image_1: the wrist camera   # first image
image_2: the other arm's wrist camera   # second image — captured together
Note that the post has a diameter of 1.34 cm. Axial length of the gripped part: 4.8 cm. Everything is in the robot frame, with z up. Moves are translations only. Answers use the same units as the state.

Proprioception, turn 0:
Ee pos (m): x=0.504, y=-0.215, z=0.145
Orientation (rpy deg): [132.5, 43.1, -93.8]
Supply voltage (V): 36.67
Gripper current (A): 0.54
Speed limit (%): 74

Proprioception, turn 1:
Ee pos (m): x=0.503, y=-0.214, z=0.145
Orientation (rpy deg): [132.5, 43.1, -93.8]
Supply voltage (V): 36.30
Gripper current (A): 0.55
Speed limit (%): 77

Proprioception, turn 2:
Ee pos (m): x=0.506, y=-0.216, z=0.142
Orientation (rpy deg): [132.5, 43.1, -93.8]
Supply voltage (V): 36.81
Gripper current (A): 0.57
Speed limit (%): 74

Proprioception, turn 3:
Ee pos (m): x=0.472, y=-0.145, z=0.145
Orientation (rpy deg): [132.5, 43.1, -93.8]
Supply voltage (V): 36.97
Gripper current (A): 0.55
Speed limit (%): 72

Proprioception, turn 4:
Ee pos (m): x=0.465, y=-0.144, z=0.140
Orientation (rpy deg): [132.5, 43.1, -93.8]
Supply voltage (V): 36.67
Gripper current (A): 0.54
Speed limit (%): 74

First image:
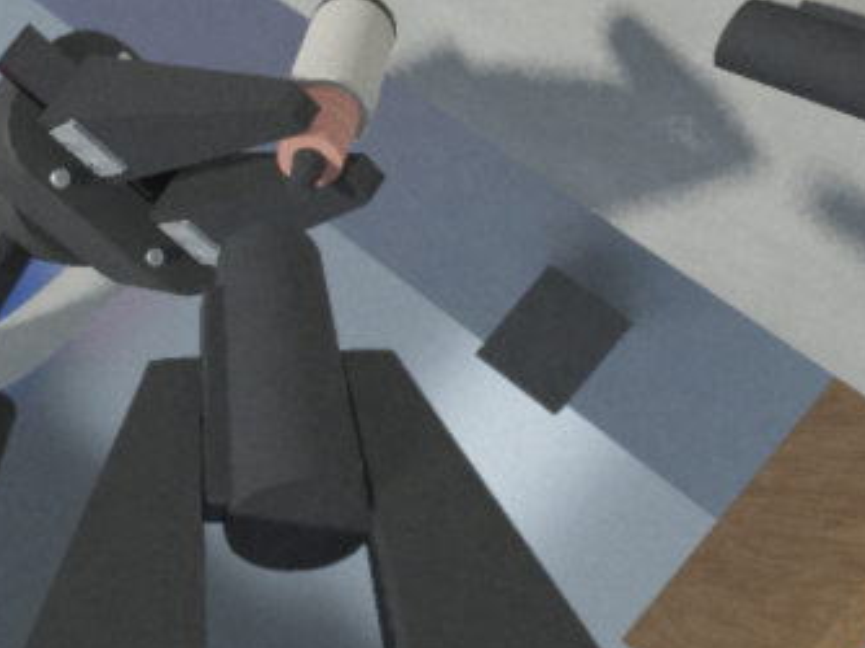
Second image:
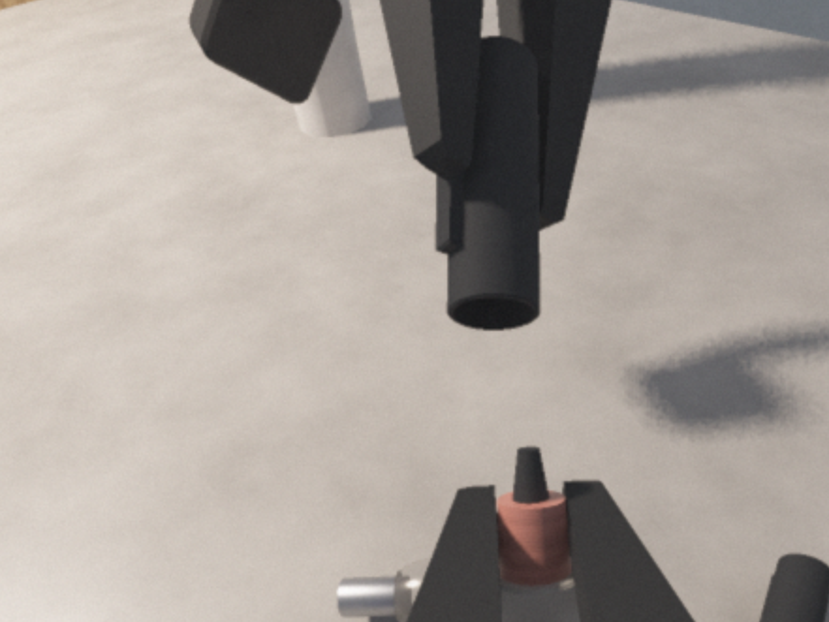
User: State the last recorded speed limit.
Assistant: 74%

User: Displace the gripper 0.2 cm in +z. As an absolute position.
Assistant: x=0.465, y=-0.144, z=0.142
